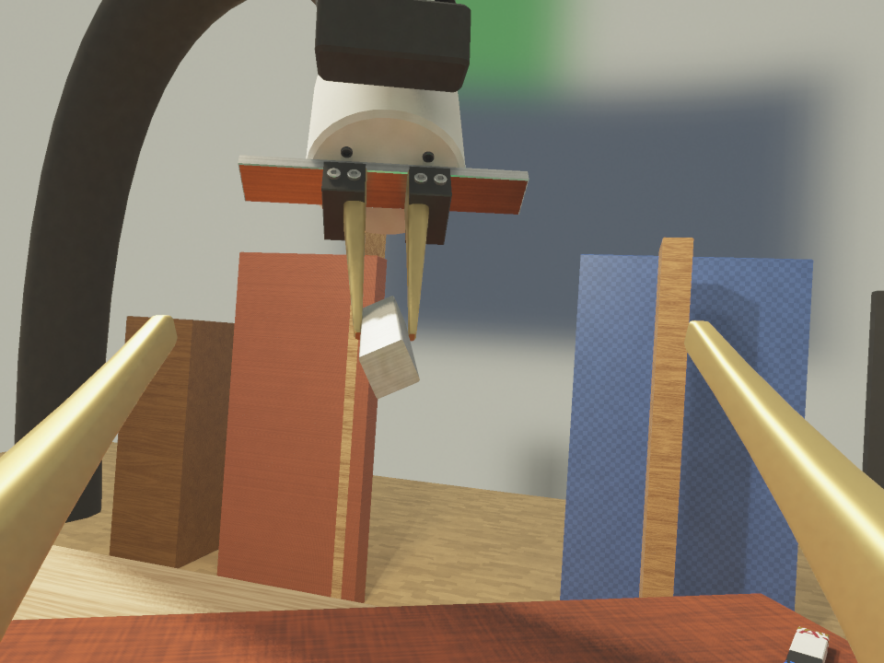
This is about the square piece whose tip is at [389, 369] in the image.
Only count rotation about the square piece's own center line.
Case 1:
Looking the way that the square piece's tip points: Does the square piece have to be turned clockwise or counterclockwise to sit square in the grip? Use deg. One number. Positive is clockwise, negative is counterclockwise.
-25
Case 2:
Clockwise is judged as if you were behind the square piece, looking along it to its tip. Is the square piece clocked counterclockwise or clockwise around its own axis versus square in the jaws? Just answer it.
Clockwise
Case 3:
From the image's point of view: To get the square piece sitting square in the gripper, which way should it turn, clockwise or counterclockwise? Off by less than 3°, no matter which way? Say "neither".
Clockwise
